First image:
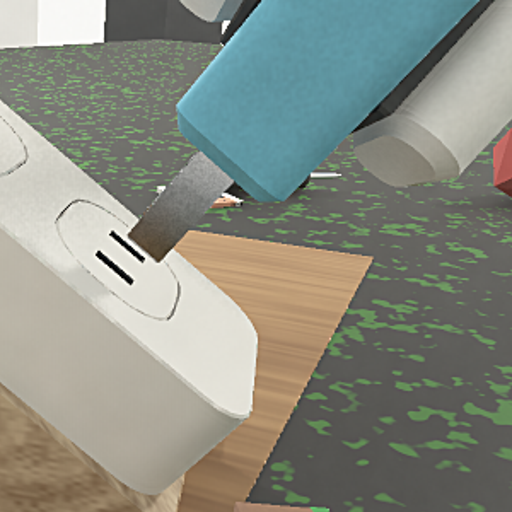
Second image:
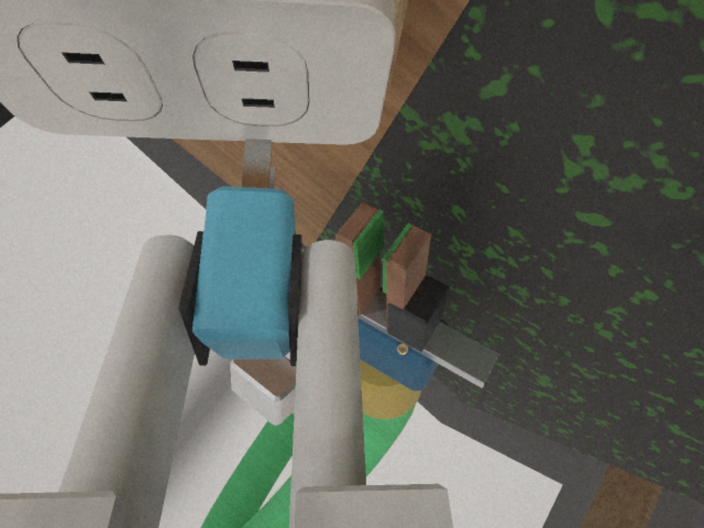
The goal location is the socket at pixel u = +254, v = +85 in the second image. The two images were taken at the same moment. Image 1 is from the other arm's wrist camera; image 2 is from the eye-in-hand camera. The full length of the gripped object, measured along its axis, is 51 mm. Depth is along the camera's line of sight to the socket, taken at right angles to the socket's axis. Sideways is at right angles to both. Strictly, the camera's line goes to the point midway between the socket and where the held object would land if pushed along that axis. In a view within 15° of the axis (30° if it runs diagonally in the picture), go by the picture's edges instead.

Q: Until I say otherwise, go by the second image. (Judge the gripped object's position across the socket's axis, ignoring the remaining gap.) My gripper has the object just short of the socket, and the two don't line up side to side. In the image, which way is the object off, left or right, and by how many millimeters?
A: Right, 2.9 mm
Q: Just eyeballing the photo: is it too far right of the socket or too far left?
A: It's too far right.
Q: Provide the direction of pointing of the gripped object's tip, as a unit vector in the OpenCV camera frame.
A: [-0.01, -0.94, 0.34]
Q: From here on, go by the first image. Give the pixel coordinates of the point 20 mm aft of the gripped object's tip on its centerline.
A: (241, 134)
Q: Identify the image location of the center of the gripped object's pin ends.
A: (149, 238)
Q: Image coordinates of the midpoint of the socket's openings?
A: (121, 256)
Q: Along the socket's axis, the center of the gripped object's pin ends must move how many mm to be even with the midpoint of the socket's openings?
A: 9.9 mm
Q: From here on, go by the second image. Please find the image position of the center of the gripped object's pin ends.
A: (261, 153)
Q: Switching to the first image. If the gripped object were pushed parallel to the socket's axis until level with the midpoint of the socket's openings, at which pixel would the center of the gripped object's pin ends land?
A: (108, 284)
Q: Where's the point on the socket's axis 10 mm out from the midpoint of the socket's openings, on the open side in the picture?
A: (159, 213)
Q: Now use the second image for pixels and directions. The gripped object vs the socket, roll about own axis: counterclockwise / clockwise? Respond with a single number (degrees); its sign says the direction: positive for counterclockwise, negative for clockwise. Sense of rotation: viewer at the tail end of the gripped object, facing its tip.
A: -2
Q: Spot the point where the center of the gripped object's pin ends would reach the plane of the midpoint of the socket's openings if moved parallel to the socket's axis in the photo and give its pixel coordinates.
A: (263, 121)
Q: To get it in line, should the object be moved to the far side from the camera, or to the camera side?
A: To the camera side, 13.8 mm.
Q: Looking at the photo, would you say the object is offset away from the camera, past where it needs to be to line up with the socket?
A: Yes
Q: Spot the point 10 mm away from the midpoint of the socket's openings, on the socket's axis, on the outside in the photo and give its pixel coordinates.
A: (251, 120)
